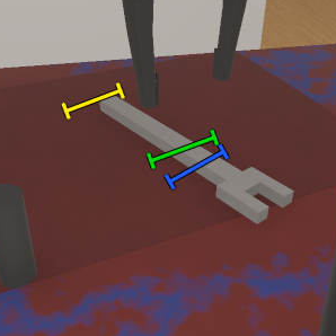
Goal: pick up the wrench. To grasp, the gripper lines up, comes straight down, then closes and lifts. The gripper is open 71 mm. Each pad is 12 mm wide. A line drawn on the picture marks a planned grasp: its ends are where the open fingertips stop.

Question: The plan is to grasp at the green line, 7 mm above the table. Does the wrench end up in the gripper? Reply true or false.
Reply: true
